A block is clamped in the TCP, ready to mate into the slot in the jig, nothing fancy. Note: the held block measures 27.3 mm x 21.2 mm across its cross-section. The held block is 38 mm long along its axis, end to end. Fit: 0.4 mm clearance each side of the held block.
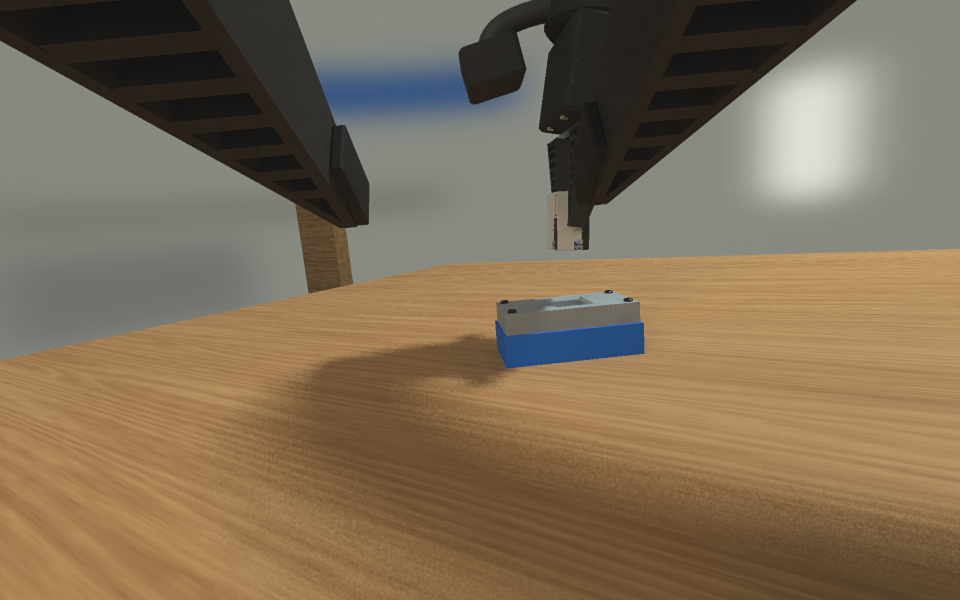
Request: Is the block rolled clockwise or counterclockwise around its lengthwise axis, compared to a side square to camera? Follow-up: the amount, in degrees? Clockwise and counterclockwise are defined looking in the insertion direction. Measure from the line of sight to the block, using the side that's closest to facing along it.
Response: Counterclockwise, 16°
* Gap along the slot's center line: 35.9 mm
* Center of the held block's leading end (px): [567, 249]
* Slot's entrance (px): [568, 301]
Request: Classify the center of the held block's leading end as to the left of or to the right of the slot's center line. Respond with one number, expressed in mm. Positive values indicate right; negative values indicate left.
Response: 0.9
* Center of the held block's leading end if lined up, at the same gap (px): [566, 249]
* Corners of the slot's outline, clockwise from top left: [548, 299], [578, 296], [590, 303], [558, 306]
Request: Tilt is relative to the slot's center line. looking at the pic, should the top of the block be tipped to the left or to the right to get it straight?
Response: left
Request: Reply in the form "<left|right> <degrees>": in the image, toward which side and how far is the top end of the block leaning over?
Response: right 3
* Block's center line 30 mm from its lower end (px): [567, 204]
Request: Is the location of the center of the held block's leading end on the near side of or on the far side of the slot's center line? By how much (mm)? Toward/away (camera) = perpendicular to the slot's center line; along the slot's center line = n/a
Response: Can't tell exactly from this view: somewhere between 12.0 mm to the near side and 3.0 mm to the far side. I'd look again from closer, or from another side.
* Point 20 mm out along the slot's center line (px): [567, 272]
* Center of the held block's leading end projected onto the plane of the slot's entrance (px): [570, 300]
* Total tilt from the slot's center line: 3°
